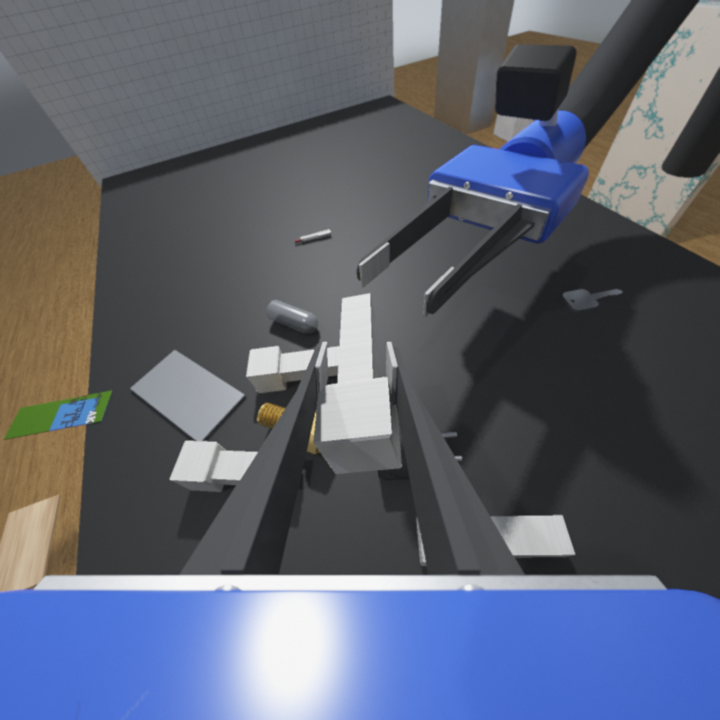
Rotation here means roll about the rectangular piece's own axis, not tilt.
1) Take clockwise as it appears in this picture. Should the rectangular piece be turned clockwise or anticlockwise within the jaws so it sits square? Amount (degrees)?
clockwise, 12.8°
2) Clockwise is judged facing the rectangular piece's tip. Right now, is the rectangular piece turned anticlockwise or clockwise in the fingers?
clockwise
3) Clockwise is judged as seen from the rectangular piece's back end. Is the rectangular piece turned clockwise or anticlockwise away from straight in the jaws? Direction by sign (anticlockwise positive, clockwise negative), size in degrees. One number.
12.8
